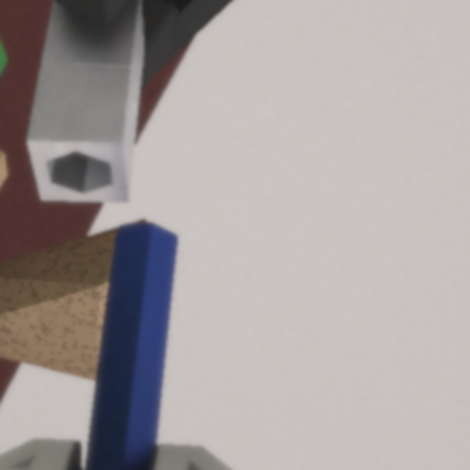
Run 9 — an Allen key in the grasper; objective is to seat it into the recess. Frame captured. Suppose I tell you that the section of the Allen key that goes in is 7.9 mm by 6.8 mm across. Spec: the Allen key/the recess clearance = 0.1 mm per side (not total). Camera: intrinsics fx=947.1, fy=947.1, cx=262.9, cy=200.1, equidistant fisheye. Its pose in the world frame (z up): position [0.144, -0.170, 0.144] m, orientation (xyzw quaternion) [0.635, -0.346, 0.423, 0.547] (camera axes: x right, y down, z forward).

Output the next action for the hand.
Swing the Allen key's tail end 3 deg right and 5 deg closer to the camera, pivoting on its tip. Turn it 13 deg counterclockwise, as seen from its tail end. Move the Allen key 8 mm left and 7 mm closer to the camera. Then push it straight in.
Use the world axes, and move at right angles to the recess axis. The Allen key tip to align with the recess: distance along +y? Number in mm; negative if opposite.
8
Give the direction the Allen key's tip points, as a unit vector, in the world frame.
[0.89, -0.33, -0.32]
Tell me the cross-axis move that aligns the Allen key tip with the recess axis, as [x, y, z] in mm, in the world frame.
[0.5, 7.7, -7.7]
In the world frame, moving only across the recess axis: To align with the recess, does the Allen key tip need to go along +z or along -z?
-z
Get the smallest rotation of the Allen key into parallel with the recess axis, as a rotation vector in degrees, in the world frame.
[-1, 3, -5]
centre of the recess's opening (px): [79, 173]
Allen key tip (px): [146, 234]
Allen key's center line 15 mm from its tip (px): [131, 358]
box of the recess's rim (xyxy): [46, 152, 112, 192]
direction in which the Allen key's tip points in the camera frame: [0.06, -0.87, 0.48]
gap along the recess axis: 3 mm
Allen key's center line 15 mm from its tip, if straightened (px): [138, 354]
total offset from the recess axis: 11 mm
